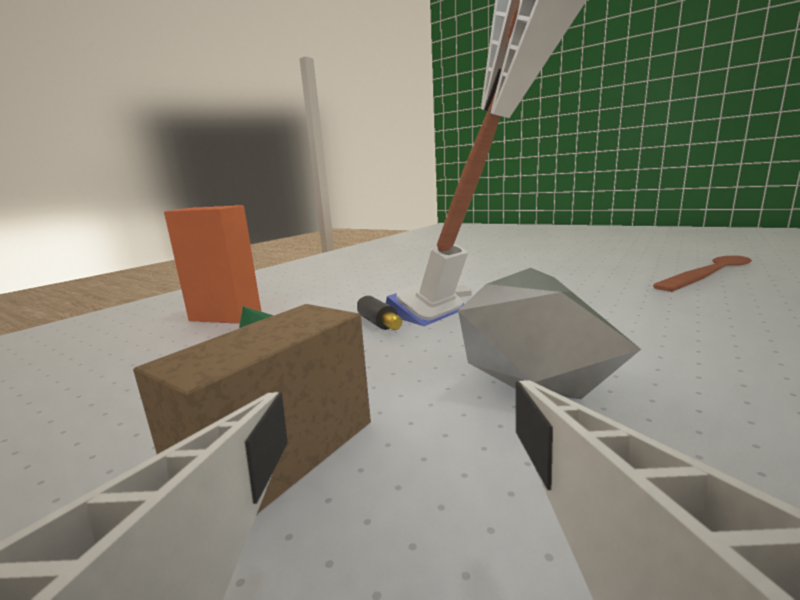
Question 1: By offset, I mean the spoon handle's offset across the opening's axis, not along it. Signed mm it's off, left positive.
4.7 mm
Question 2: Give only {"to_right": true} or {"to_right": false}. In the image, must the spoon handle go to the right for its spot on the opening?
{"to_right": true}
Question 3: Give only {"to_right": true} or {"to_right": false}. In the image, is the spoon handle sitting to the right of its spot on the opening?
{"to_right": false}
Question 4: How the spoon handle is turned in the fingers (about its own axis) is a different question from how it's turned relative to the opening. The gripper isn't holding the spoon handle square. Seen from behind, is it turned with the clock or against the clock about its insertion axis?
It's turned against the clock.
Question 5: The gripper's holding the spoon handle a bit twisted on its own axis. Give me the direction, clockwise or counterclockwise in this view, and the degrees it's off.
Counterclockwise, 12.7°
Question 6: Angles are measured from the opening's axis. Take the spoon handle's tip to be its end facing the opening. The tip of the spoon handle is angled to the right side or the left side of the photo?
It is angled to the left side.
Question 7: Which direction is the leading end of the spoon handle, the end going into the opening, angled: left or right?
left
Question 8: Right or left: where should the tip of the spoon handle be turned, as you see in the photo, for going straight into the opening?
right
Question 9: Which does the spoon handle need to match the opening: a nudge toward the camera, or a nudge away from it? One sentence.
It needs a nudge away from the camera.
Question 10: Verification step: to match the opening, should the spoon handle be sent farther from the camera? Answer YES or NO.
YES
